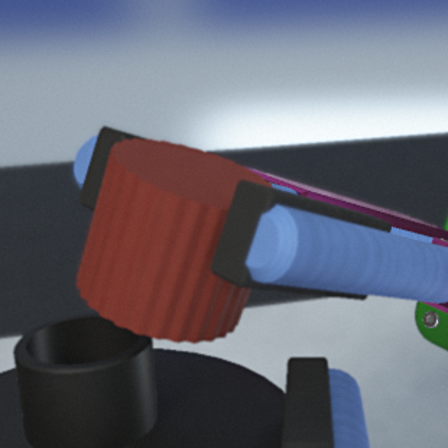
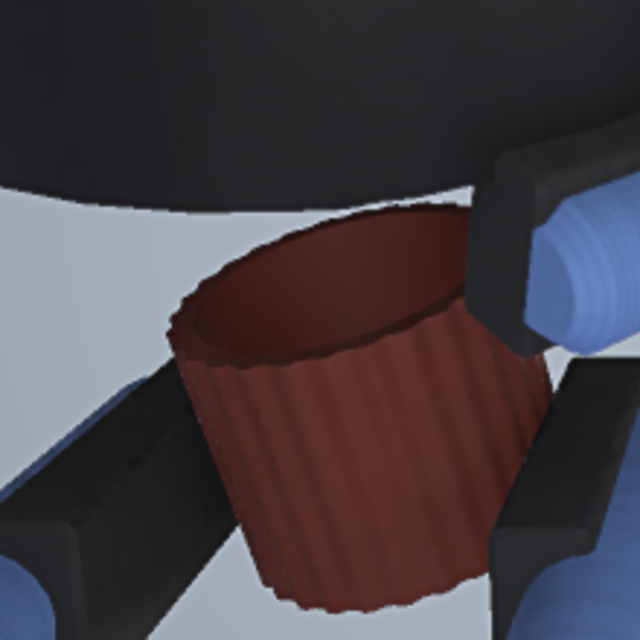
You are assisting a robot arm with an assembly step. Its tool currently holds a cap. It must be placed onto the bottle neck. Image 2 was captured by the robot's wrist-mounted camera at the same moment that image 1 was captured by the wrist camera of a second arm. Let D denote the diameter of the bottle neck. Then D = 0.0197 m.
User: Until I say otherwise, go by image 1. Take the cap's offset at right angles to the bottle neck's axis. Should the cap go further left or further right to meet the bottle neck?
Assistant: left
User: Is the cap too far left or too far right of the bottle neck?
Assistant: right
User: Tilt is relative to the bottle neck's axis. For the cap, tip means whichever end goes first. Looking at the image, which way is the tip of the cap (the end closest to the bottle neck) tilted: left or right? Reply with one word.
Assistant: left
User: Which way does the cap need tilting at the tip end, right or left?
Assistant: Right
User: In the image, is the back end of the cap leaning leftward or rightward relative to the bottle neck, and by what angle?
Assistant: Rightward, 18°
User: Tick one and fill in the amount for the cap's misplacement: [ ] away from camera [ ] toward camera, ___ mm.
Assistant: Away from camera, 3 mm
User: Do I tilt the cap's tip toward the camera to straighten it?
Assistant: Yes.
